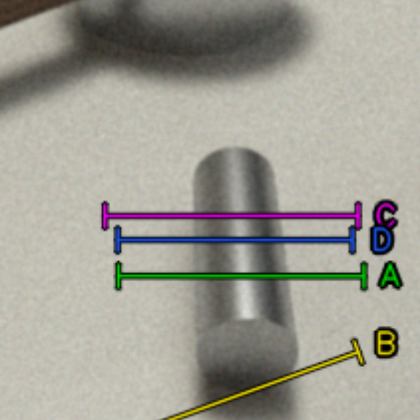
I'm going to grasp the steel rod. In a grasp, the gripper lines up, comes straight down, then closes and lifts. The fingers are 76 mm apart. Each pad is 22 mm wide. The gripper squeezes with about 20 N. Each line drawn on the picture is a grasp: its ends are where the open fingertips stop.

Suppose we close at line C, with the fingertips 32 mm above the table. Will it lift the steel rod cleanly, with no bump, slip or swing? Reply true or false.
false
